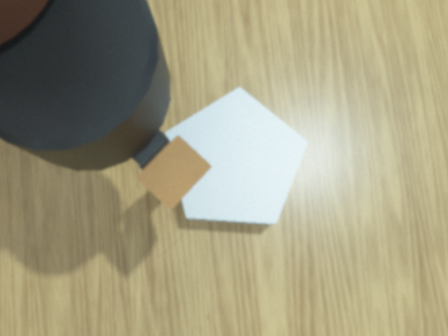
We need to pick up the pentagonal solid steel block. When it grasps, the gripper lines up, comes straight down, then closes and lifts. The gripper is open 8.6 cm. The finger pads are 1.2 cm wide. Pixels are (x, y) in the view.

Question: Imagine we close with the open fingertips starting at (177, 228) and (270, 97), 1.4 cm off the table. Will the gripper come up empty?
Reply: No.
